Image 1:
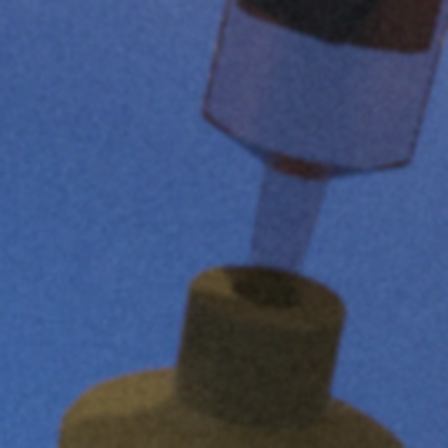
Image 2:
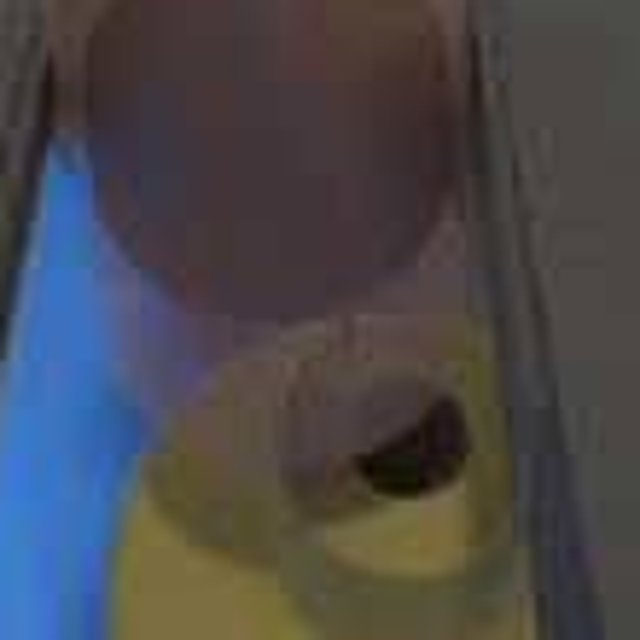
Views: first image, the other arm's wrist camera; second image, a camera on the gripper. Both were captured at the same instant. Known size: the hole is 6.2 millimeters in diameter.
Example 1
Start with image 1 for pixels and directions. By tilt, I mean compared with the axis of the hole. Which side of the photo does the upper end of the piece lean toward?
The right.
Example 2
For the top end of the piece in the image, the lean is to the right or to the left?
right
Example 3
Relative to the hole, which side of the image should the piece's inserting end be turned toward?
Right
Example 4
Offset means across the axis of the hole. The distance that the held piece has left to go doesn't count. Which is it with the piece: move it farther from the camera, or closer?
Move it closer to the camera, 5 mm.
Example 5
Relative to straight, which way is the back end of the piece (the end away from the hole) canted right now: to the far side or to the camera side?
Far side
